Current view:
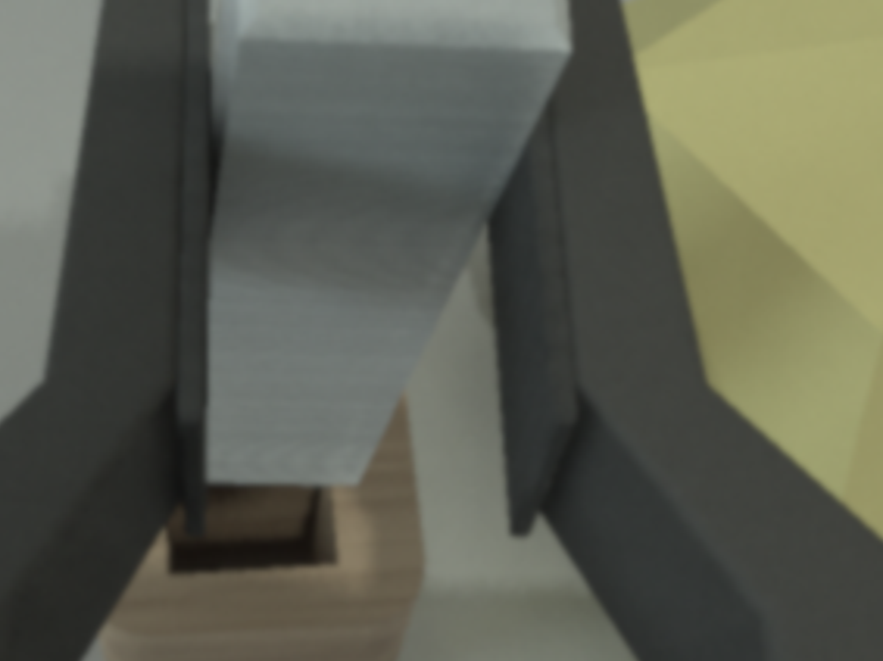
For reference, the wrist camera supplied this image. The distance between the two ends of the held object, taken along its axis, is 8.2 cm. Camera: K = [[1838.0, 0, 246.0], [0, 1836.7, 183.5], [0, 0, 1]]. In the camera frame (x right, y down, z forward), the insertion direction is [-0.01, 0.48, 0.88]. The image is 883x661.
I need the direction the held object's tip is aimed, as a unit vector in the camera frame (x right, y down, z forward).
[-0.07, 0.40, 0.91]
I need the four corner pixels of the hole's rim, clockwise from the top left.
(162,455), (328,445), (339,565), (167,576)
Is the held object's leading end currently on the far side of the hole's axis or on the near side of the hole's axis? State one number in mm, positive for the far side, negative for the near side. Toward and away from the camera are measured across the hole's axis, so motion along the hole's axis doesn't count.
0.3
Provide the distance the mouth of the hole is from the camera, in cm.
18.5 cm
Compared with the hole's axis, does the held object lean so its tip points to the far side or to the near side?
far side
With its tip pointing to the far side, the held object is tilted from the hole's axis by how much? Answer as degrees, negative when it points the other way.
4.7
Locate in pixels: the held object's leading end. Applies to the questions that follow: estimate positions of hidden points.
(267,423)
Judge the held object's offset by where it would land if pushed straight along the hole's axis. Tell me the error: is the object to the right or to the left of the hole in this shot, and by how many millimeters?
To the right, 1.3 millimeters
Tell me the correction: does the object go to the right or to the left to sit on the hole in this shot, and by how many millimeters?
To the left, 1.3 millimeters
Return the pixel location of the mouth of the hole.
(249,509)
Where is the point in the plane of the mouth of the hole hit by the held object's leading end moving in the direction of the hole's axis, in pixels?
(262,507)
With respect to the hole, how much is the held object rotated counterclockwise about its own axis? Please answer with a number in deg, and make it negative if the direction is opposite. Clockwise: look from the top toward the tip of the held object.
-4.0
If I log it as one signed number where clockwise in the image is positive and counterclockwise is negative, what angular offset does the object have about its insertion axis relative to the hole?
4.0°
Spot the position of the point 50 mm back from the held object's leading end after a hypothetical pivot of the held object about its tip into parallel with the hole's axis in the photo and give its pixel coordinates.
(283,140)
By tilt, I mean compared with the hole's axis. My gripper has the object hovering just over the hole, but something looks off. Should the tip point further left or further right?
Further right.
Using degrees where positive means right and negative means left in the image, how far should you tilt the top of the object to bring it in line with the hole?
-3.5°
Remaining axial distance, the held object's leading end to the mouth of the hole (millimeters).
22.8 mm
